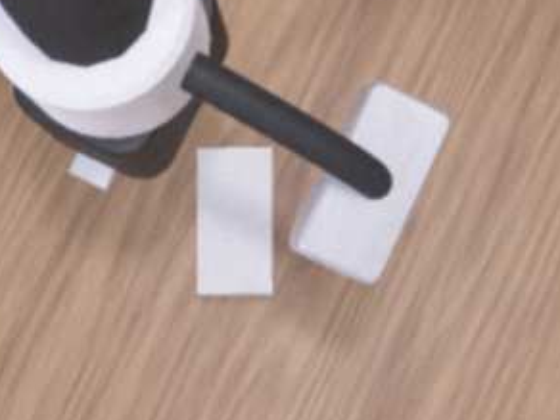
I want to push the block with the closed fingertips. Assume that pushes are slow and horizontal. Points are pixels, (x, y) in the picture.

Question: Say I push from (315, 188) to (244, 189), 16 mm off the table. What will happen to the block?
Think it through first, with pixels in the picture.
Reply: In the picture, it goes mostly left.
The center of mass is at (236, 222).
The push's line passes above the center of mass.
Pushing left, above the center of mass, turns it counterclockwise.
Answer: It slides, and turns counterclockwise by about 20° (seen from above).
